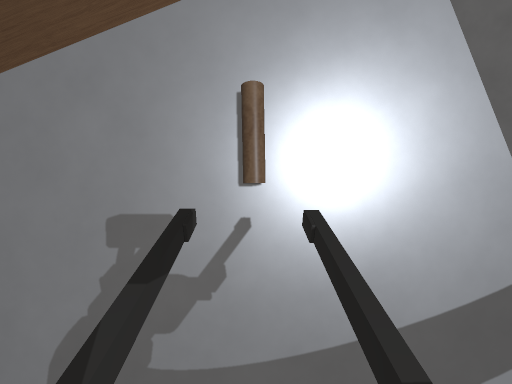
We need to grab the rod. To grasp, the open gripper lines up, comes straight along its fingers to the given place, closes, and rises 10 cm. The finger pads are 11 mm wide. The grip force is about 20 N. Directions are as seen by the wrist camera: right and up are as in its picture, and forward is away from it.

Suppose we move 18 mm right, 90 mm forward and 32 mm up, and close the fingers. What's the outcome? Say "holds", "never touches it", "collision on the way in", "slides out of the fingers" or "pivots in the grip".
holds

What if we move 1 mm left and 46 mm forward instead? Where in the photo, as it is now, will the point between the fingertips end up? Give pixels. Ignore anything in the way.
(250, 210)

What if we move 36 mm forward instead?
(251, 211)
